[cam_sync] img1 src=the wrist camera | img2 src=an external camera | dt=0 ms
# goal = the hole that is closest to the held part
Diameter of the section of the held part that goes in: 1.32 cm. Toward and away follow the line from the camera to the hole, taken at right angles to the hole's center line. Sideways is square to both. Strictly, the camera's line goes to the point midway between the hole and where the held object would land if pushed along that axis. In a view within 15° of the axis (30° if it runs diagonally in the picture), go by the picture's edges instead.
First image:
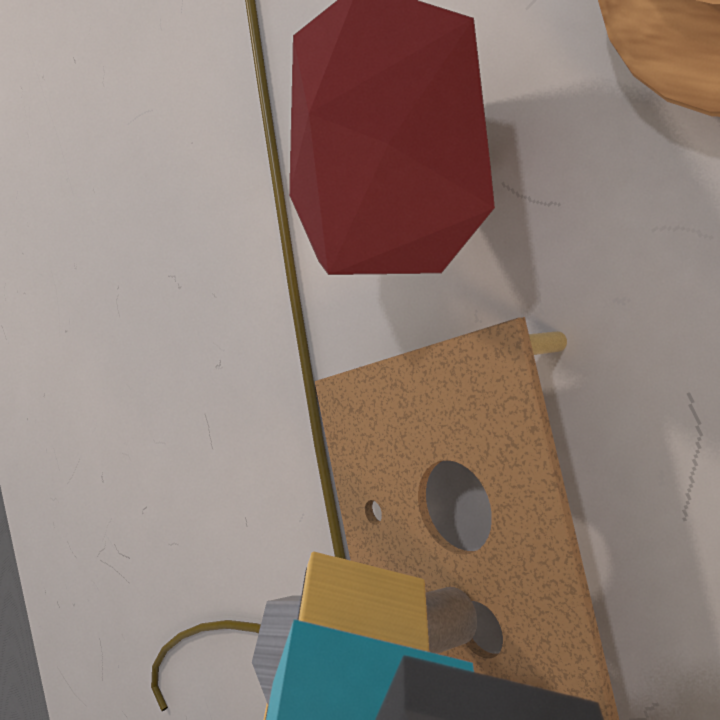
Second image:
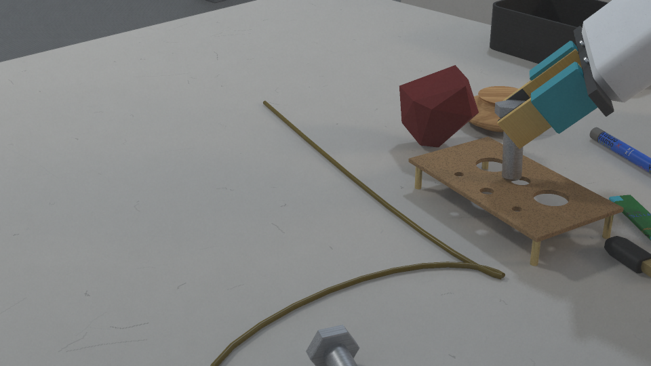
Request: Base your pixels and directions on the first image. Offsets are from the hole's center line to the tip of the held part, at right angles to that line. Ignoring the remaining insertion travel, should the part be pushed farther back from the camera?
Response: No.
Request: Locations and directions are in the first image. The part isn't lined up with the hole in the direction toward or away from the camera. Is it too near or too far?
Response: Too far
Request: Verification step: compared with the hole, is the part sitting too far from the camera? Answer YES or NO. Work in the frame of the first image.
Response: YES
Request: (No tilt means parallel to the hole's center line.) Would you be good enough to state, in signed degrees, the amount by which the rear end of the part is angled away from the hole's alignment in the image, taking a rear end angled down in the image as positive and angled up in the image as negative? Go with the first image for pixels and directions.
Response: -6°
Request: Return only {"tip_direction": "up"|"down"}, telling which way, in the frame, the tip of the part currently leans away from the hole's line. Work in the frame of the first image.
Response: {"tip_direction": "down"}
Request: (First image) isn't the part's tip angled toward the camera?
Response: no
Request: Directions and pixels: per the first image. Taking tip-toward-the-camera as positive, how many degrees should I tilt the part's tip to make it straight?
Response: 7 degrees
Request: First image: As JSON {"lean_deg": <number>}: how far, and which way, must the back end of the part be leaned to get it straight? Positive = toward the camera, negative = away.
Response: {"lean_deg": -7}
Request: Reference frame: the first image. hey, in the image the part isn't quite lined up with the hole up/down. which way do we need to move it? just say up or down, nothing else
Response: down
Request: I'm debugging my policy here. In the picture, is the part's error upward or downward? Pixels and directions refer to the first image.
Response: Upward
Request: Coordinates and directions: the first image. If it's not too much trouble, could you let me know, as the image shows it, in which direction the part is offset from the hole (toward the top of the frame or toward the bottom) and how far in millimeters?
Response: Toward the top of the frame, 5 mm
